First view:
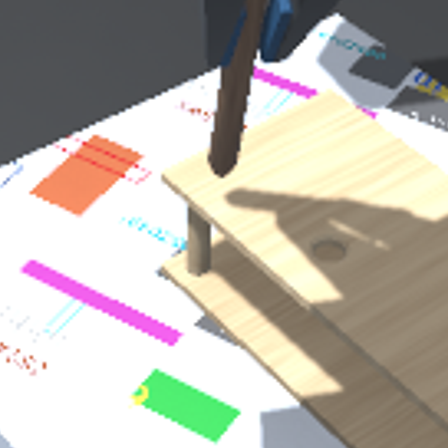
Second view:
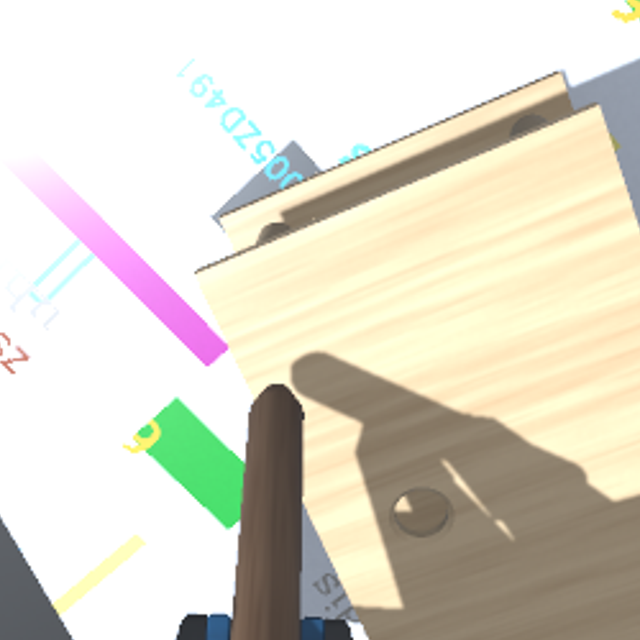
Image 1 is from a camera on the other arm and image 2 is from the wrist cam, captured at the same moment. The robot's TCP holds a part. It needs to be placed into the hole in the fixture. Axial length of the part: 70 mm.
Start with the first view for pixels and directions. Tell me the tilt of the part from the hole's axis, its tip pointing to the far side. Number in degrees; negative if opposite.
10

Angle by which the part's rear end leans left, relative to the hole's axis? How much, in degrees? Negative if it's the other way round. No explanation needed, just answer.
-6

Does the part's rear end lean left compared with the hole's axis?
No

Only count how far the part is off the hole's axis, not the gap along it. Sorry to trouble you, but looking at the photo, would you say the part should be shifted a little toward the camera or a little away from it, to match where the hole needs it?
toward

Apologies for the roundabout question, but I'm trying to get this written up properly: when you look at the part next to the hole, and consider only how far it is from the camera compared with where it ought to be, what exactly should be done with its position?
Move it closer to the camera

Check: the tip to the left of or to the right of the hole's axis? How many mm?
Left, 21 mm

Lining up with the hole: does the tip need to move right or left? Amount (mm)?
Right, 21 mm
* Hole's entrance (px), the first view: (329, 248)
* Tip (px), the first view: (220, 170)
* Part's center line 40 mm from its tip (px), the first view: (246, 18)
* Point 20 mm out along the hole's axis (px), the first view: (337, 163)
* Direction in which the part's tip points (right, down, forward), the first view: [-0.09, 0.67, 0.74]
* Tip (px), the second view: (277, 396)
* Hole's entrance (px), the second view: (421, 516)
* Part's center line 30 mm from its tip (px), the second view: (267, 597)
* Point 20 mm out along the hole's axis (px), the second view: (431, 611)
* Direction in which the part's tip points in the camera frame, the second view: [0.02, -0.59, 0.81]
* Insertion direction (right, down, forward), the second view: [0.06, -0.41, 0.91]
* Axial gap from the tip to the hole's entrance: 7 mm
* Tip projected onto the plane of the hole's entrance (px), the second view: (281, 371)
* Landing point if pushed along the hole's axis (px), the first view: (220, 199)
